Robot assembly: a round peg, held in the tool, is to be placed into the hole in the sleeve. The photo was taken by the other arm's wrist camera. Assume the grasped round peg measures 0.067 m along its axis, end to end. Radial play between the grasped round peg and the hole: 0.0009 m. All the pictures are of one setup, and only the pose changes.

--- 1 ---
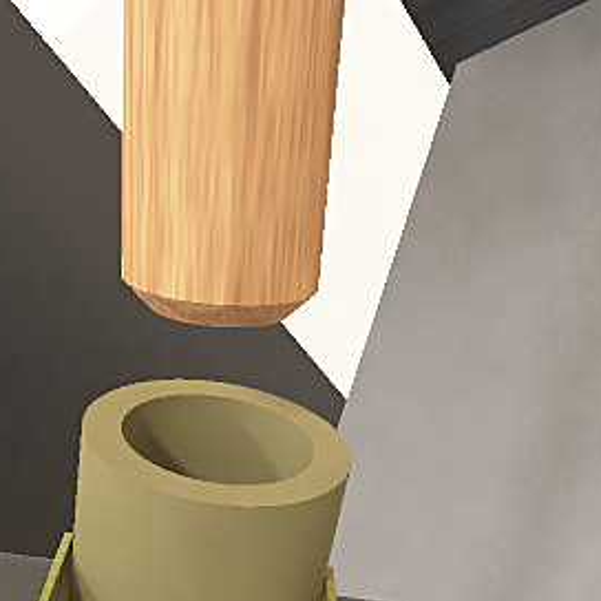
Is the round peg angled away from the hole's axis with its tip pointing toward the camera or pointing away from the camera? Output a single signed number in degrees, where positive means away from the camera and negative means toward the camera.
-5
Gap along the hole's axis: 11 mm

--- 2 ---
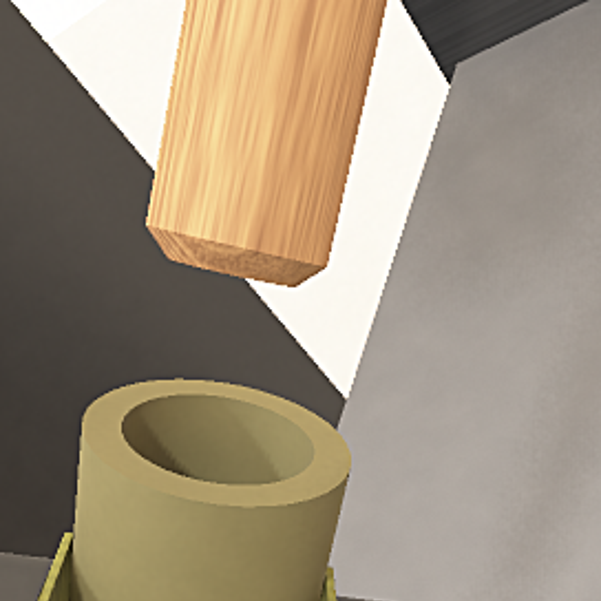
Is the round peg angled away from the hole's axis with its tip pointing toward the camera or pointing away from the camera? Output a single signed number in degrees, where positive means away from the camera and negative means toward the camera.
-15
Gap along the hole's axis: 12 mm

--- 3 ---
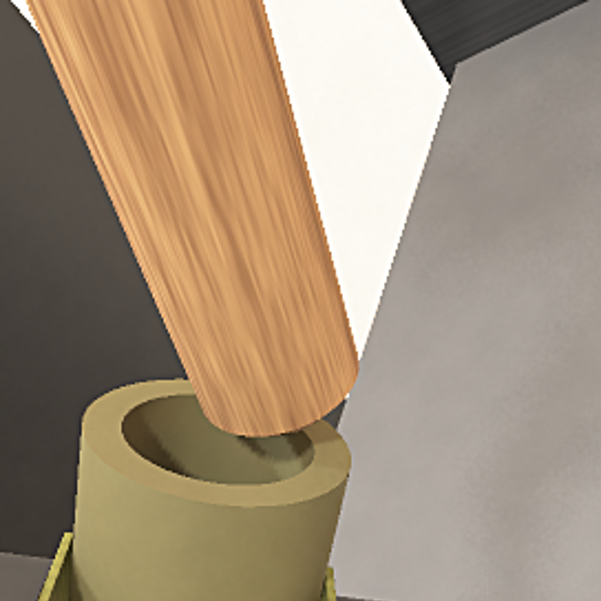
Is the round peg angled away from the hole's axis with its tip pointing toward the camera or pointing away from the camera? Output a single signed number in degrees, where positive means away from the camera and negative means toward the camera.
19
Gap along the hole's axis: 2 mm

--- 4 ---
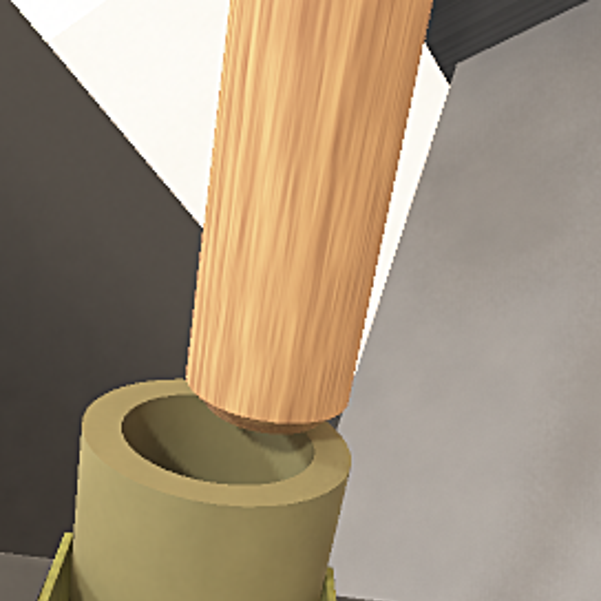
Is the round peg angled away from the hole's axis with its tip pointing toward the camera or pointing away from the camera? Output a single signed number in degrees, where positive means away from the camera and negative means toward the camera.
0
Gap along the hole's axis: 1 mm
